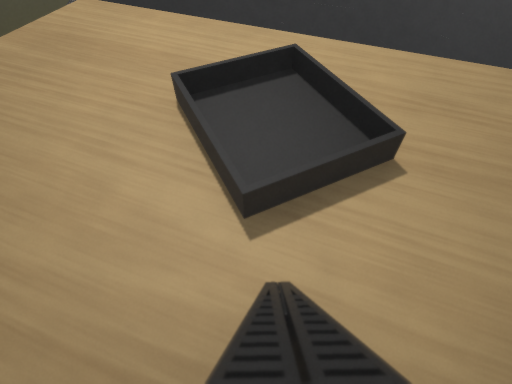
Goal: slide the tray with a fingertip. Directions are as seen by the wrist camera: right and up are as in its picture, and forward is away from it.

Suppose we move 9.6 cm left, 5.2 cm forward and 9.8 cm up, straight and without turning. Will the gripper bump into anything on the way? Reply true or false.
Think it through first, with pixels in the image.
Path of the gripper's tip: (277, 293) to (108, 98)
Height above the table: 0.9 cm to 3.1 cm
Nothing is in the way.
Answer: false

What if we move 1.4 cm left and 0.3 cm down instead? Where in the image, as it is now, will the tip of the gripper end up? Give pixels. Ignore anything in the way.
(243, 300)

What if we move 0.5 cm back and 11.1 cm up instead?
(278, 22)

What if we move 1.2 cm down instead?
(277, 321)

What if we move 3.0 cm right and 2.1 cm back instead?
(367, 312)
